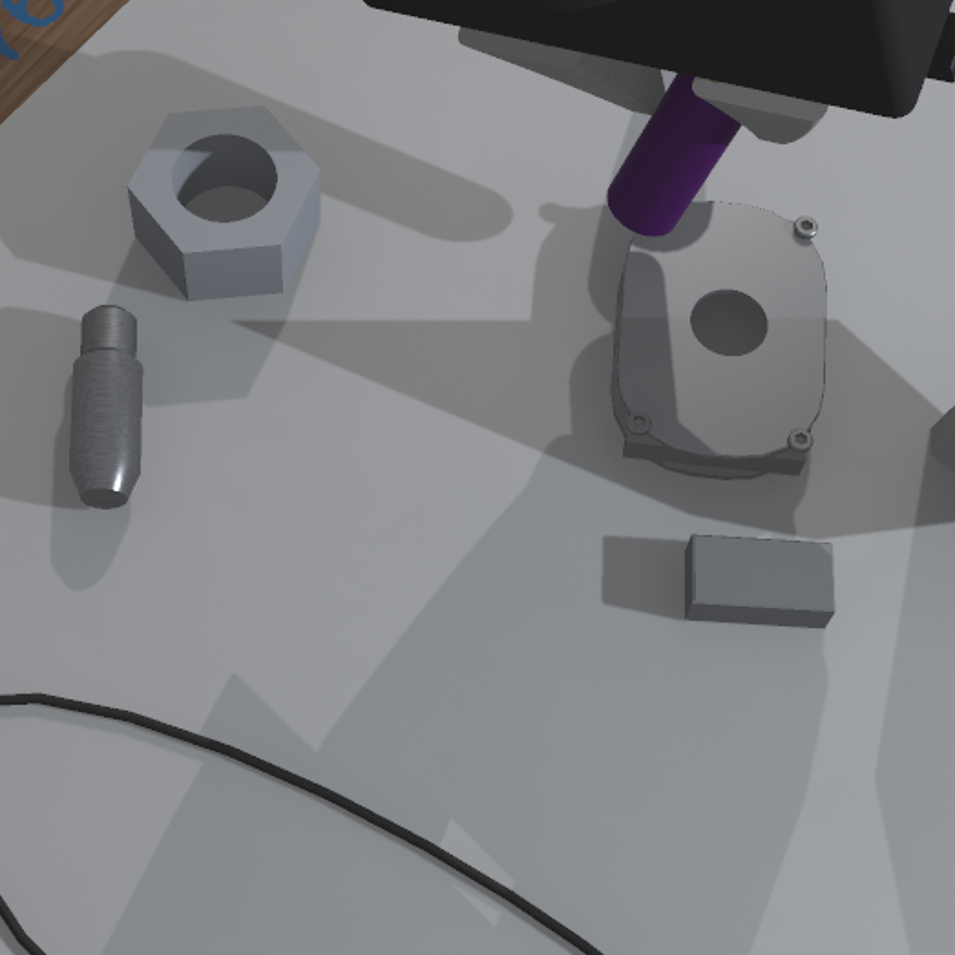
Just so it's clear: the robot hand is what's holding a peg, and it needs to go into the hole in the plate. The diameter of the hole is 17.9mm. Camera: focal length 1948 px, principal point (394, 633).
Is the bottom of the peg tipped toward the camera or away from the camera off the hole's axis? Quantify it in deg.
Toward, 11.4°
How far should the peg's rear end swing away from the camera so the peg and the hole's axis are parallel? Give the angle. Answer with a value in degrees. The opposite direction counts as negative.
-11.4
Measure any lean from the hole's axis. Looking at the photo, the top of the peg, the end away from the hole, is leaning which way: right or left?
right
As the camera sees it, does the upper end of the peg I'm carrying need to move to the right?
No
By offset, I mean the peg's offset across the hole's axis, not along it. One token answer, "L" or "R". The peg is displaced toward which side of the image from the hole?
L
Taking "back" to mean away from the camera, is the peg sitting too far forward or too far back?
too far back
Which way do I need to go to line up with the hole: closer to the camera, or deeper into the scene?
Closer to the camera.
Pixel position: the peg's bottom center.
(642, 206)
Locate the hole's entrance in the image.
(729, 322)
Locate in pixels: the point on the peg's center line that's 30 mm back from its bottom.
(699, 115)
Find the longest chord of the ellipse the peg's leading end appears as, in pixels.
77 px
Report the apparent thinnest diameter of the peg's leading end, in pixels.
53 px
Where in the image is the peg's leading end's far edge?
(649, 180)
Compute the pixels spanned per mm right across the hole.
4.4
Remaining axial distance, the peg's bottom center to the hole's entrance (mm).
11 mm
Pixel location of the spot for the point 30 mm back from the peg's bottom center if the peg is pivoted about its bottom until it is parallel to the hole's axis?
(663, 124)
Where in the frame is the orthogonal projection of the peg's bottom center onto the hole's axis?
(738, 296)
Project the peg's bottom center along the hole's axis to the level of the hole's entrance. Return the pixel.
(635, 234)
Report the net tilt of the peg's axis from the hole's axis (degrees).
17.1°
